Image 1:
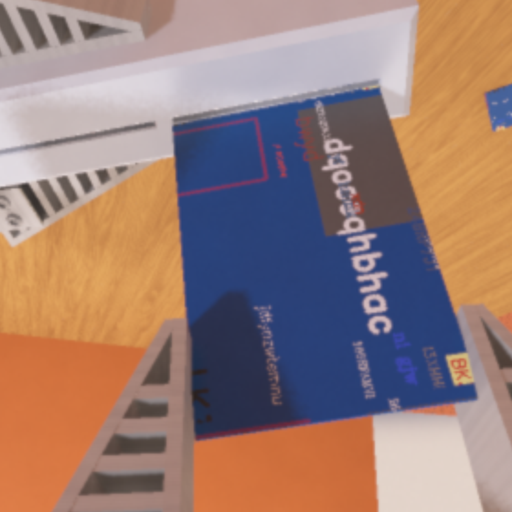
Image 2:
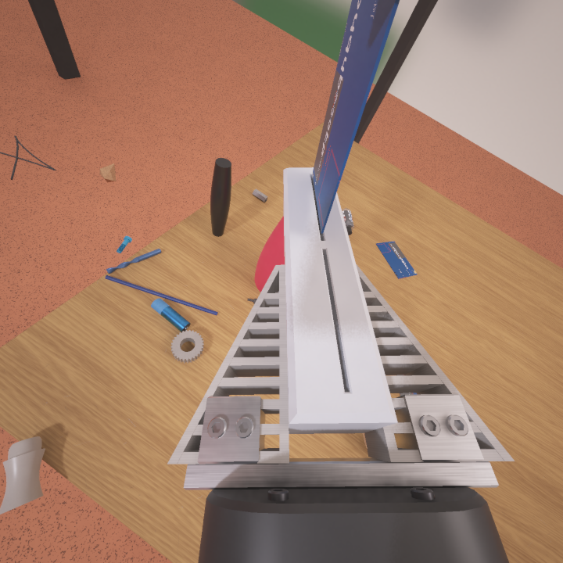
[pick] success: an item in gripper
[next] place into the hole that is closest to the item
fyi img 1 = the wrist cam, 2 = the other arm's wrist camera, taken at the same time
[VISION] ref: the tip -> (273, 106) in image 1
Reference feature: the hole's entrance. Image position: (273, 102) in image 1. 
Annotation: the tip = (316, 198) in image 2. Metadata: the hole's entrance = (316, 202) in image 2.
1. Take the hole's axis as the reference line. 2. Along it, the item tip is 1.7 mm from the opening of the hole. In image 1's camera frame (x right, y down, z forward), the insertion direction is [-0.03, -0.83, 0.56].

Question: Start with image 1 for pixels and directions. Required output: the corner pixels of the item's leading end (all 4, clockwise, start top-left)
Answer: (177, 123), (373, 85), (373, 88), (177, 126)
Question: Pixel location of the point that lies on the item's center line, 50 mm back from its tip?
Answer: (305, 264)
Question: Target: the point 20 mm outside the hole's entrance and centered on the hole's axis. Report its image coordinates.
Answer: (279, 150)
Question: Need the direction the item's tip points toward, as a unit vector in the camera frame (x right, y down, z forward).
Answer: [-0.11, -0.89, 0.45]
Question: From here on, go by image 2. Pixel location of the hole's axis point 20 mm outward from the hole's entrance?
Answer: (321, 160)
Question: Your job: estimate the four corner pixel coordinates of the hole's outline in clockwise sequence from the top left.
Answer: (310, 174), (313, 174), (324, 238), (320, 238)
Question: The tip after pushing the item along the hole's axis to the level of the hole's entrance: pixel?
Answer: (316, 202)
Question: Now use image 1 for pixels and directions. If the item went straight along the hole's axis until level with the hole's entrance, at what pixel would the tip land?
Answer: (273, 102)
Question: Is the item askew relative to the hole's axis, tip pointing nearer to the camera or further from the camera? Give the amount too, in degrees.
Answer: Nearer, 8.0 degrees
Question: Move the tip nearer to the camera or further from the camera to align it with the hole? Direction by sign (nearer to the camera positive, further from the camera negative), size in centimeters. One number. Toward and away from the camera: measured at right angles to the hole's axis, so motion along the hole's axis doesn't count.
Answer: 0.00
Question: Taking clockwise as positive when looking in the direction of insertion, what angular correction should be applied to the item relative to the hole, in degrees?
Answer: -1.7°
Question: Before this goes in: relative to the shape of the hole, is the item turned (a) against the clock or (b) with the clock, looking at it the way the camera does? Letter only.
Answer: b
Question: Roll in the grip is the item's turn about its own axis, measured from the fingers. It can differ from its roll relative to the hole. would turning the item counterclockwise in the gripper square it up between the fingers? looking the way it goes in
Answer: no
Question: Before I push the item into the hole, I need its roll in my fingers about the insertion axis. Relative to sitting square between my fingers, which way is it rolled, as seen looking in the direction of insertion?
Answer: Counterclockwise
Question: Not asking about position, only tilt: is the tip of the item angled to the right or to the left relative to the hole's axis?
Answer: Left
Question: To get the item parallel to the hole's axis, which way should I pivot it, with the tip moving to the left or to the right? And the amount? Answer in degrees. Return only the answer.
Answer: Right, 3.2 degrees
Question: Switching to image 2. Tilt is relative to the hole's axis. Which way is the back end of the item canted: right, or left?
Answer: It's canted right.
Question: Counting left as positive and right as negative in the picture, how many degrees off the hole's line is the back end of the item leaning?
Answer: -7.4°
